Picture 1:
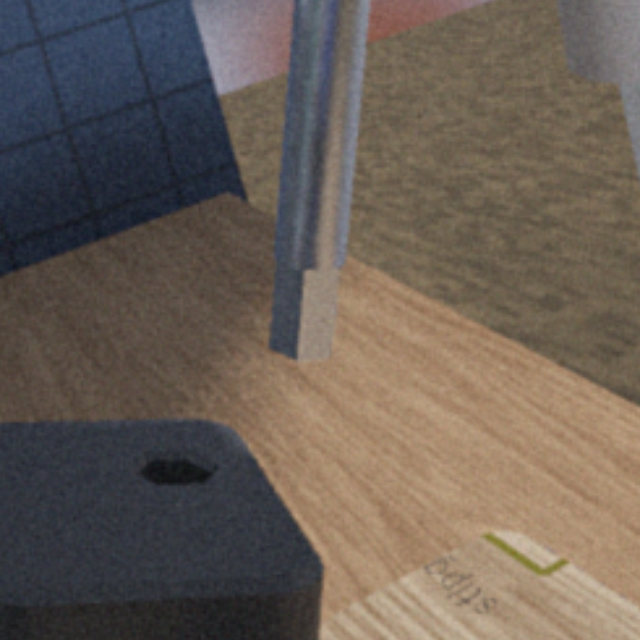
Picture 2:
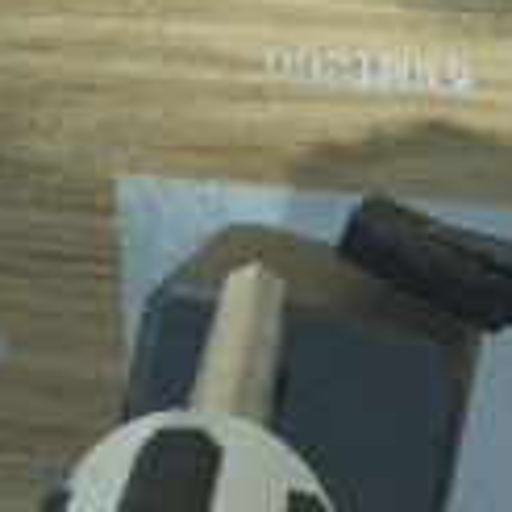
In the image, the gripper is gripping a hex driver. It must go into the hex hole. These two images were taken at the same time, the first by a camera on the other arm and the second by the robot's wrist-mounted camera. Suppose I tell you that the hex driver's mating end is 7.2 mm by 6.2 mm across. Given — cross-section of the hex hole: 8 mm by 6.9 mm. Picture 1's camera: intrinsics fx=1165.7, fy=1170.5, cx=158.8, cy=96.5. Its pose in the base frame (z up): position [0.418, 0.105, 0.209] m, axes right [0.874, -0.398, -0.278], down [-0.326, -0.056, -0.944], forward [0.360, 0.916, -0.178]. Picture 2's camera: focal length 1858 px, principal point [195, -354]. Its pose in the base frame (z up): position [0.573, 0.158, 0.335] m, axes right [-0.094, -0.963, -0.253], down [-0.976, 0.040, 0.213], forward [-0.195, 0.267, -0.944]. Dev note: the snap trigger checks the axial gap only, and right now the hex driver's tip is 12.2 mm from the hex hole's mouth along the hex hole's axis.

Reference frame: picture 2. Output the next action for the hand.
Swing the hex driver's rear end 7° to the left and 3° toward the top of the picture, pivoting on its leading end. Twist it 6° clockwise, as seen from its rear end. Shift the hex driver 3.0 mm to the left and 12.2 mm toward the bottom of the picture. Then slide it straight in.
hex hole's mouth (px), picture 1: [174, 467]
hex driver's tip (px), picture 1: [301, 349]
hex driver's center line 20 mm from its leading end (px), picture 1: [317, 161]
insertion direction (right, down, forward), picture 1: [-0.05, 0.99, 0.10]
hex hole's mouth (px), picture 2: [250, 382]
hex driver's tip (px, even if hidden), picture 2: [255, 294]
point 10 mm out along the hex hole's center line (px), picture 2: [232, 406]
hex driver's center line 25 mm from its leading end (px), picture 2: [239, 365]
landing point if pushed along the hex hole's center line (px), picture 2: [275, 271]
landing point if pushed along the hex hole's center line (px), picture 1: [293, 464]
